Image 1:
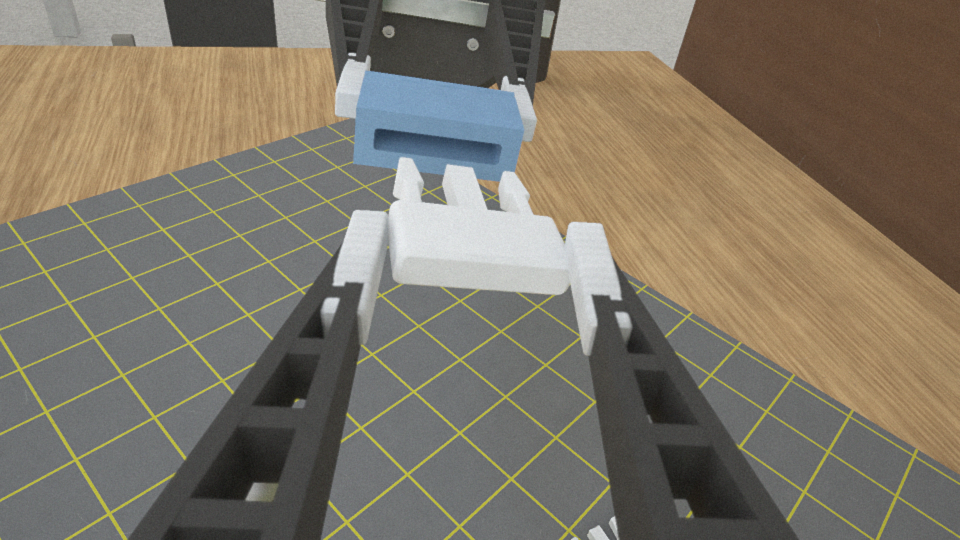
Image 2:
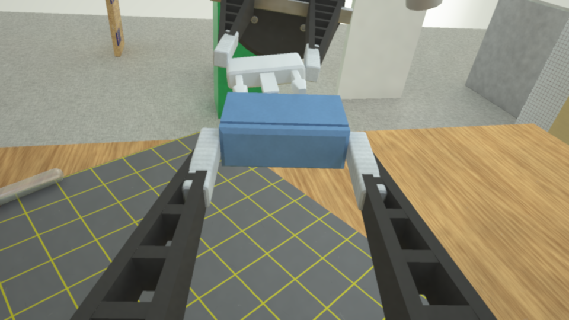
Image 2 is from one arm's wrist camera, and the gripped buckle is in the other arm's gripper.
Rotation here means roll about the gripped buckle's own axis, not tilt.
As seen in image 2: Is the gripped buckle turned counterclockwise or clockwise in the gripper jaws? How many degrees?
counterclockwise, 11 degrees
